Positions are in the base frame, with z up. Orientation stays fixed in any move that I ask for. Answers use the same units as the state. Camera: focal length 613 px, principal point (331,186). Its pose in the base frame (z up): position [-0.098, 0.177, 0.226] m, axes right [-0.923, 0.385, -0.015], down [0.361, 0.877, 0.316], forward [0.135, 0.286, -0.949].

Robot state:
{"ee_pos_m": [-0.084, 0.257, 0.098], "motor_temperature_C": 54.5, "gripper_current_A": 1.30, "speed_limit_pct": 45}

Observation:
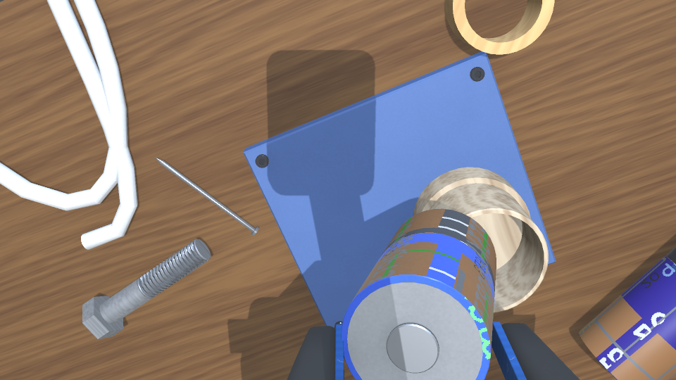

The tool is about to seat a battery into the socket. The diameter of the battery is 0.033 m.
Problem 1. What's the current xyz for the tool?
[-0.084, 0.257, 0.098]

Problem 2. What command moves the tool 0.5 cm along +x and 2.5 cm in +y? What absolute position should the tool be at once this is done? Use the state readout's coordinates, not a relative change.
[-0.079, 0.282, 0.098]

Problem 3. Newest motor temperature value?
54.5 C
